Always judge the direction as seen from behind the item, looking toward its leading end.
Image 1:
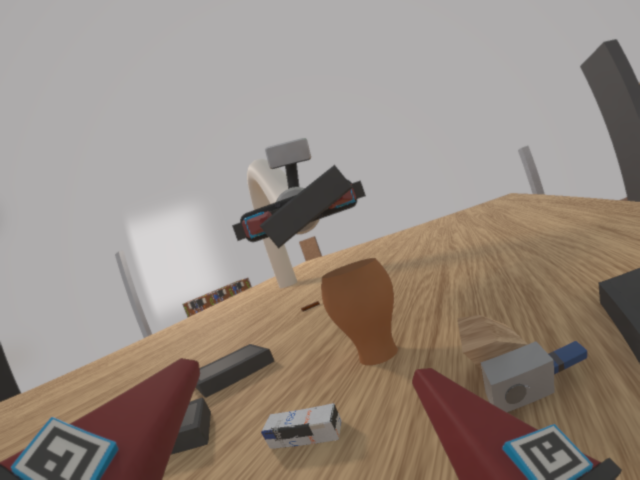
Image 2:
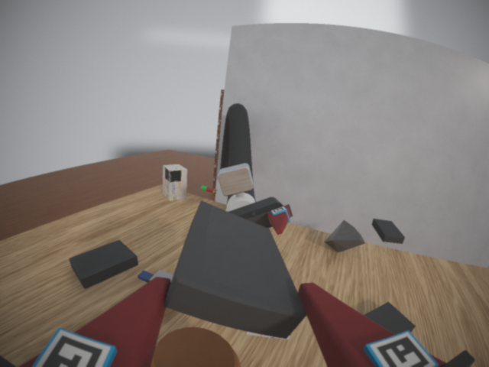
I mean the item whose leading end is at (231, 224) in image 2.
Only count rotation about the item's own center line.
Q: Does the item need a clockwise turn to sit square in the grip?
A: no

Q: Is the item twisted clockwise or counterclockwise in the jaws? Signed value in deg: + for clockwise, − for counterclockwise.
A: 20
